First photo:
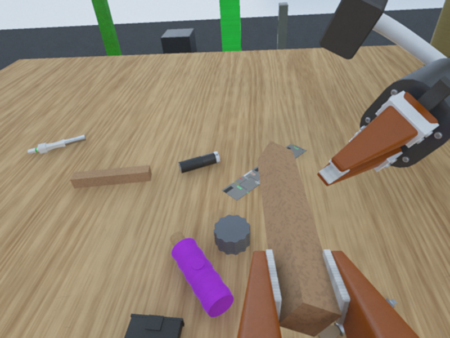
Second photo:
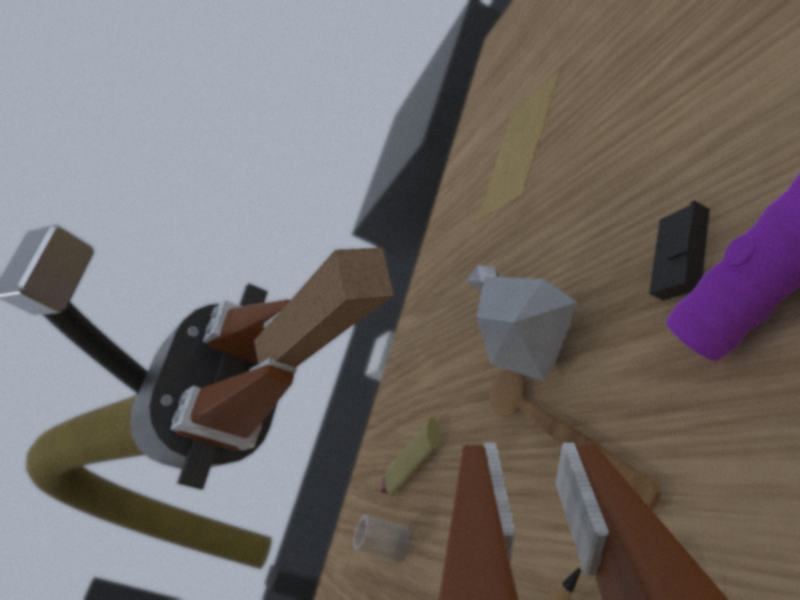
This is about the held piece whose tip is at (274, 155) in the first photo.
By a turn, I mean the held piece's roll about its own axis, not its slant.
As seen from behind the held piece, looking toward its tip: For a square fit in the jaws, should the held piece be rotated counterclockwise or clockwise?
counterclockwise

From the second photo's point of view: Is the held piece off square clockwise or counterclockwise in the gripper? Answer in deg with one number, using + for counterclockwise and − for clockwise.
27

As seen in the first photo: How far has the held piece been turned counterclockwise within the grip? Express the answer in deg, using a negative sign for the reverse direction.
-27

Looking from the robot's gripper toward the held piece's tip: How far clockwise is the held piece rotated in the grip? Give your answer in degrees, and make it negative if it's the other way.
27
